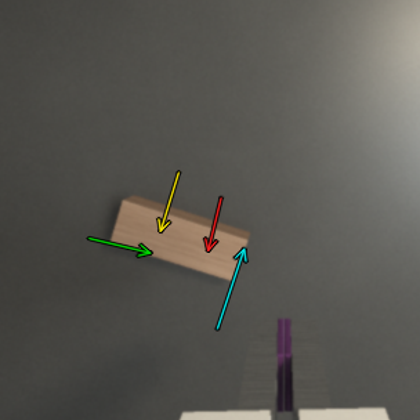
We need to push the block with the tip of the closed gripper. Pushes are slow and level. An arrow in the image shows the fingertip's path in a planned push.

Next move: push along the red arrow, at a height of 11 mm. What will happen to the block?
It slides, and turns clockwise by about 35° (seen from above).
